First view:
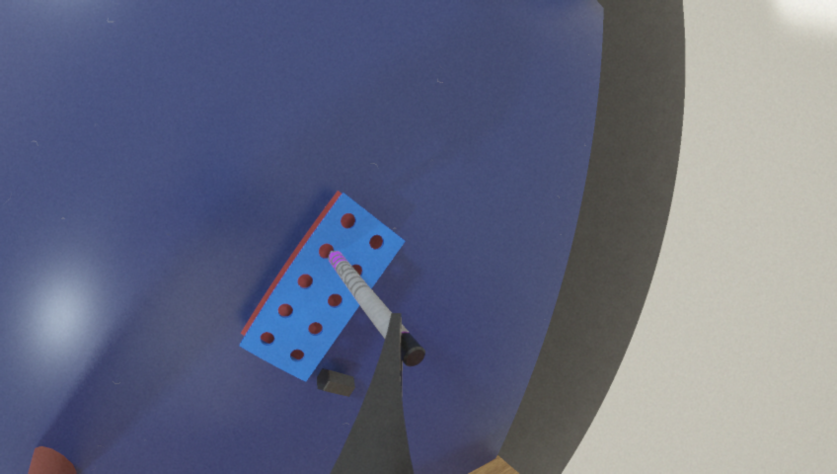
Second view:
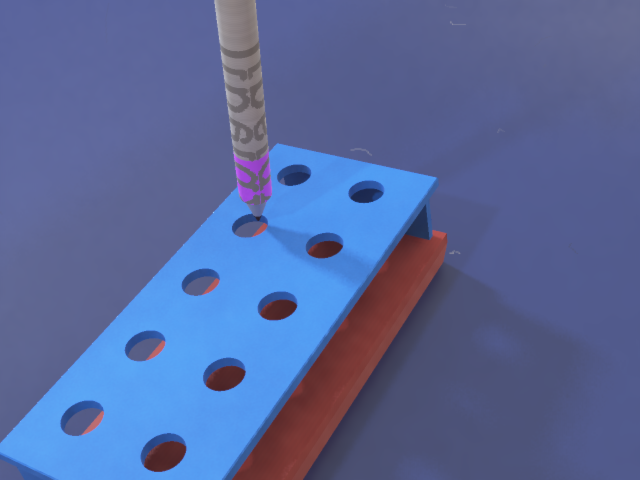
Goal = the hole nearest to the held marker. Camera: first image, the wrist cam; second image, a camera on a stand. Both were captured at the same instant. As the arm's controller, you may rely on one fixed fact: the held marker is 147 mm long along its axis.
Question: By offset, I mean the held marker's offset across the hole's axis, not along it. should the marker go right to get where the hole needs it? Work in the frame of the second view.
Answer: no
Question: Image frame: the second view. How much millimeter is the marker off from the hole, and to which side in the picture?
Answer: 3.5 mm to the right
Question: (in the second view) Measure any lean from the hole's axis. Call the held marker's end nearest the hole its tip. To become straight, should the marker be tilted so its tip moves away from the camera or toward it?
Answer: It should be tilted so its tip moves toward the camera.
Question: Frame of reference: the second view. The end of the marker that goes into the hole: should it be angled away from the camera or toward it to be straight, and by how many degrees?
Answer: Toward the camera, 10°
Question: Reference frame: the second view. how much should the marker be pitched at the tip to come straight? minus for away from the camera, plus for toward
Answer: +10°
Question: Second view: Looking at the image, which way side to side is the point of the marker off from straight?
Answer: Left
